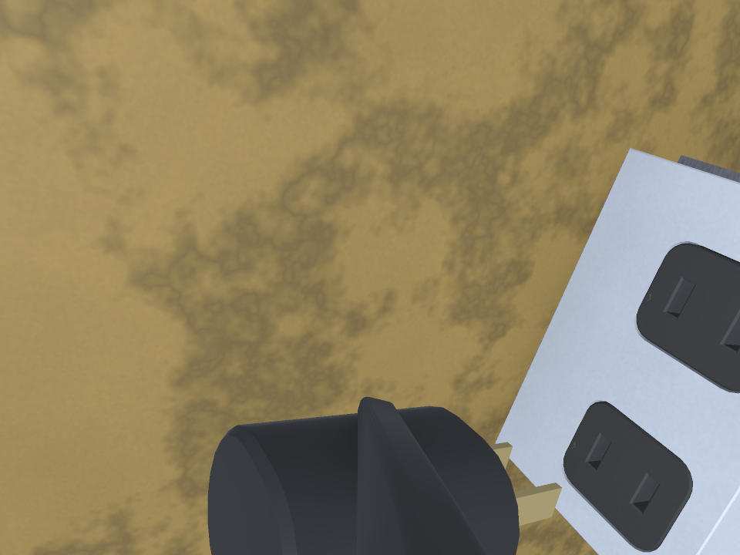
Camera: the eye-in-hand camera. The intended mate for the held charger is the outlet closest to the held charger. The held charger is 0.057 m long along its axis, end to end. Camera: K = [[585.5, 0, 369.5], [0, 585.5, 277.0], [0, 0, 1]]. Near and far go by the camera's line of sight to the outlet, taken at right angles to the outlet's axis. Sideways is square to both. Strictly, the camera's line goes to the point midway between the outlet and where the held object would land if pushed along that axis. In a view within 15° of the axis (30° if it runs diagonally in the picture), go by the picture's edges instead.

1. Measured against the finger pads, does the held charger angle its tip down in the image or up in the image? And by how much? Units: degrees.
Up, 3°

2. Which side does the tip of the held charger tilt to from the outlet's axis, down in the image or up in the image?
Up

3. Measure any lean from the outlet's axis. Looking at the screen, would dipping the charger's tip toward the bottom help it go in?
Yes

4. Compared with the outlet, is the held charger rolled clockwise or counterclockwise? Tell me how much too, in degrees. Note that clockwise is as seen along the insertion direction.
Counterclockwise, 5°

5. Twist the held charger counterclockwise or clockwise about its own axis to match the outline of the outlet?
Clockwise
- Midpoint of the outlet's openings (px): (620, 472)
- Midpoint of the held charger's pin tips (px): (530, 477)
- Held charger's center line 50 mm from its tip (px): (285, 528)
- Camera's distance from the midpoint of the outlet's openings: 14.1 cm
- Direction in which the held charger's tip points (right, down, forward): [0.84, 0.04, 0.54]
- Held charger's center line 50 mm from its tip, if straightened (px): (284, 503)
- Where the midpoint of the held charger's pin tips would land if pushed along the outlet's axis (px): (618, 468)
